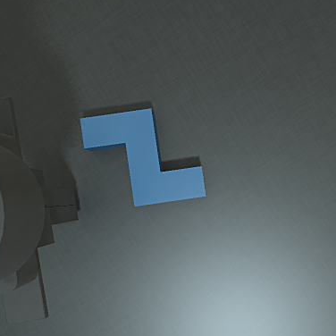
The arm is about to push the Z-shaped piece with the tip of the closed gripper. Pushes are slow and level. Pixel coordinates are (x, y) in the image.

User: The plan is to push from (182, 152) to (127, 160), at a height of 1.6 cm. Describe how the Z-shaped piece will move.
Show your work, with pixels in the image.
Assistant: In the image, it goes mostly left.
The center of mass is at (144, 158).
The push's line passes through the center of mass.
Pushing left, through the center of mass, slides it with almost no turn.
Answer: It slides along with almost no turn.
